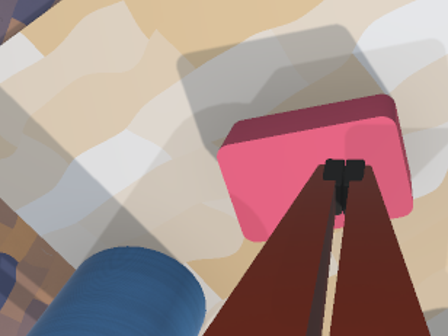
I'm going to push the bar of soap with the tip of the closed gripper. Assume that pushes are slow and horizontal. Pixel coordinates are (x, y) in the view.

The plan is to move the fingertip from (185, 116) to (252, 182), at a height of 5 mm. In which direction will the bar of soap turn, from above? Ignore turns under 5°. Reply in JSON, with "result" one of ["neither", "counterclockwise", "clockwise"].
{"result": "counterclockwise"}
